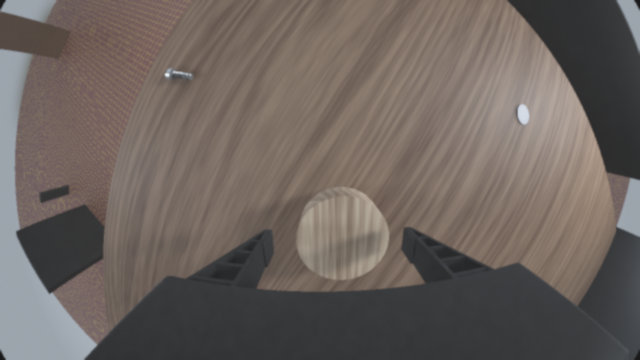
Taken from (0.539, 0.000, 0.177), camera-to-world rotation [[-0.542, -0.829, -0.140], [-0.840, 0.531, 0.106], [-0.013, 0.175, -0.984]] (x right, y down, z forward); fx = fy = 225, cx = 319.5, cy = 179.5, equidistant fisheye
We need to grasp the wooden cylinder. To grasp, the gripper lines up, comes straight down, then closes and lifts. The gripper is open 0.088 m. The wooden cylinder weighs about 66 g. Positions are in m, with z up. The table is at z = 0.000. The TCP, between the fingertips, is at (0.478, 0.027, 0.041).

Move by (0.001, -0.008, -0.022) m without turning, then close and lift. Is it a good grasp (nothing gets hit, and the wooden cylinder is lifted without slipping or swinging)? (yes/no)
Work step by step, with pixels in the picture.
Open fingertips: (286, 222) and (401, 220)
Their height above the table: 0.019 m
Way in: clear.
The fingers overlap it by 0.012 m from their tips.
Width at the pads: 0.066 m
Once gripped, the pads press on it about 5° from head-on.
Weight: about 66 g
Center of mass: (341, 233), 0.011 m horizontally from the middle of where it's gripped
The pads can hold that.
Answer: yes

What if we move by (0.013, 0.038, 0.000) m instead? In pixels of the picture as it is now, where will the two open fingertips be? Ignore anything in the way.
(222, 249) and (345, 252)

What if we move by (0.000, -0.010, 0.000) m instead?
(284, 234) and (413, 231)

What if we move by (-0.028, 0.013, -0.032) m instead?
(288, 257) and (390, 254)

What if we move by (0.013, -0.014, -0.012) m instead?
(281, 210) and (405, 208)

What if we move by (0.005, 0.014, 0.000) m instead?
(253, 244) and (381, 244)

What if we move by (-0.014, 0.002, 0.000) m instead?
(283, 257) and (407, 253)
